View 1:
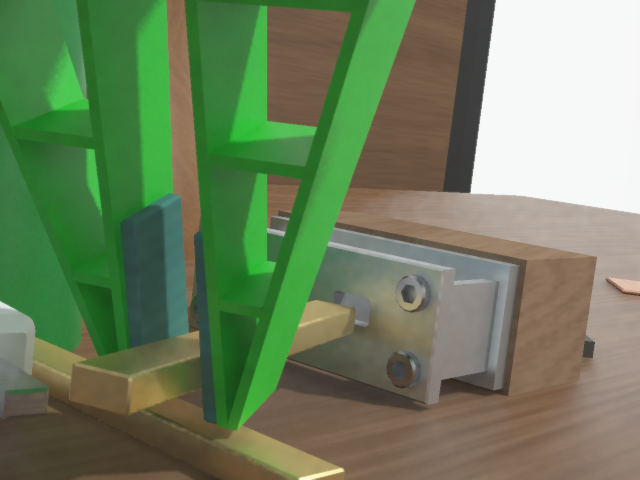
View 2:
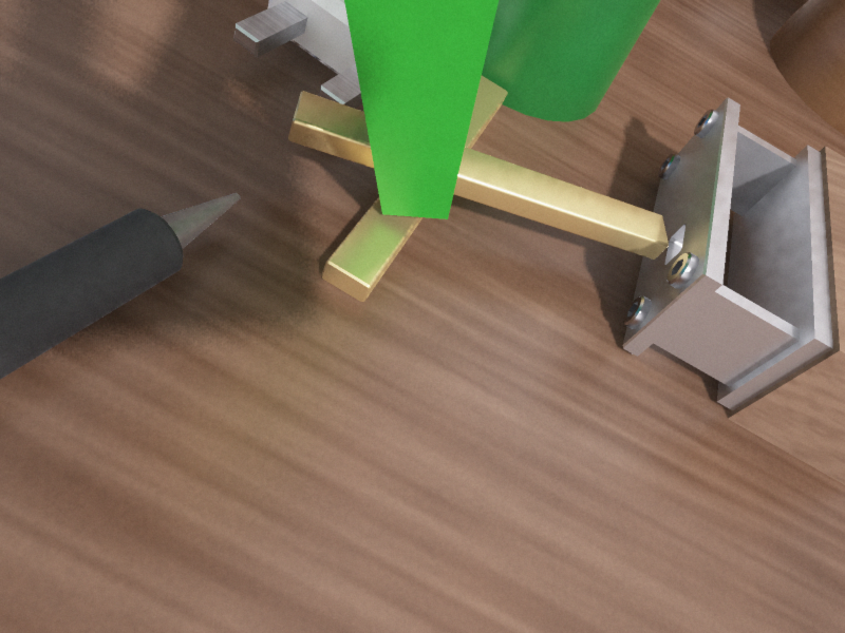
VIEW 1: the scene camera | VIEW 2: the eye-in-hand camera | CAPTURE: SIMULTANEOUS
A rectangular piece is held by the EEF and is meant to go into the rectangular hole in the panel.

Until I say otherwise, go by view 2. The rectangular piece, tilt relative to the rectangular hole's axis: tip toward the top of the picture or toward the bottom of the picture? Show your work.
Tip at x=658, y=237
50 mm back along its center line: x=439, y=163
If it were straight, that would be at x=454, y=118
The difference has a component of 43.7 px toward the bottom of the picture
At about 5.14 px/mm, that's 43.7 / 5.14 = 8.5 mm
Its rear end leans asin(8.5 / 50) = 10° that way, so its tip points toward the top of the picture
=> up
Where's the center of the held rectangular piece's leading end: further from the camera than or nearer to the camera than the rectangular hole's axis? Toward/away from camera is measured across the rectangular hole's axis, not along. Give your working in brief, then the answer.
View 2: tip at x=658, y=237, rectangular hole at x=675, y=244
View 1: tip at x=333, y=316, rectangular hole at x=350, y=308
Let g be the gap along the axis, d the offset away from view 2's camera, and s the offset downward in view 2
s ≈ 0.5 mm
In view 2 it looks 3.6 mm out along the axis: 0.96 g + 0.3 d = 3.6
In view 1 it looks 3.5 mm out along the axis: 0.64 g + 0.73 d - 0.24 s = 3.5
Solving: g = 3.0 mm, d = 2.3 mm
=> further
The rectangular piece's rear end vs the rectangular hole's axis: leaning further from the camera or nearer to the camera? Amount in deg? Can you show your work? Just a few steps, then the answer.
If it were straight, the rectangular piece would be seen about 74° from end-on
It's seen about 59° from end-on
Its rear end leans 74 - 59 = 15° nearer to the camera, so its tip points further from the camera
=> 15 deg nearer
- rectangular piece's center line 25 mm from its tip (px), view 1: x=279, y=333
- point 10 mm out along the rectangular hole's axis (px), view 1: x=317, y=311
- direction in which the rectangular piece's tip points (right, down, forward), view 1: [0.39, -0.05, 0.92]
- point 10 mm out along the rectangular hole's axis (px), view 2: x=634, y=220
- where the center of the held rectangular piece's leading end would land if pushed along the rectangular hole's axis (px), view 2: x=670, y=244
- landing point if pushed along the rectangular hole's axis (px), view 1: x=343, y=315
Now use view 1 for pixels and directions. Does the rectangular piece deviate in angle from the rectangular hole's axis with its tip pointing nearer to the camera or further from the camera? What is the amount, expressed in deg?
18 deg further
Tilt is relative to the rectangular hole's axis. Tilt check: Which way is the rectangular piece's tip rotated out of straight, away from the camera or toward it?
The tip is rotated 18° away from the camera.
